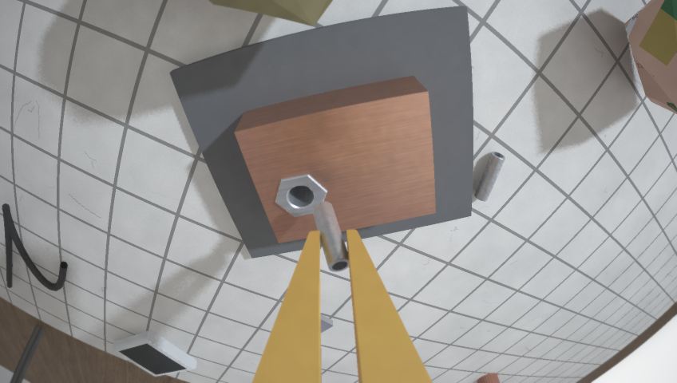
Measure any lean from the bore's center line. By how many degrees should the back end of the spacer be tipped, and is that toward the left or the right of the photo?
12°, toward the left.
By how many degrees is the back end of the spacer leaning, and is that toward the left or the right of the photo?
12°, toward the right.
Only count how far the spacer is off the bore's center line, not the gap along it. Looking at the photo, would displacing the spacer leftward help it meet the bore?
Yes
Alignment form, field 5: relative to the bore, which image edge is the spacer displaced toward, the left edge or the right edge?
Right edge
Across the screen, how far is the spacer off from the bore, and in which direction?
7.5 mm to the right
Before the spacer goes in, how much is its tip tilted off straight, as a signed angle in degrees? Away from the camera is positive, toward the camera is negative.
-11°
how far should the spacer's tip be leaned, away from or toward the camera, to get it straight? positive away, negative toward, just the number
+11°
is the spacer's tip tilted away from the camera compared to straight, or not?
no
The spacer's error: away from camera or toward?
Toward the camera.
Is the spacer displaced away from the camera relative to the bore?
No
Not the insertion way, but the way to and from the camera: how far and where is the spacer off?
2.1 mm too close to the camera
